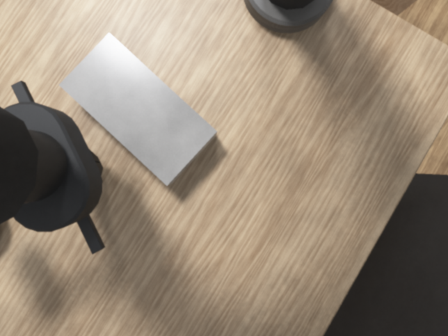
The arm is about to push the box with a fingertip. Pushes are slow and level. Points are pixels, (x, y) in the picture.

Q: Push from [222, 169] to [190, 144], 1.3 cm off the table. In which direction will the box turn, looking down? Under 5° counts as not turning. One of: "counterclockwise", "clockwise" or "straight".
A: straight
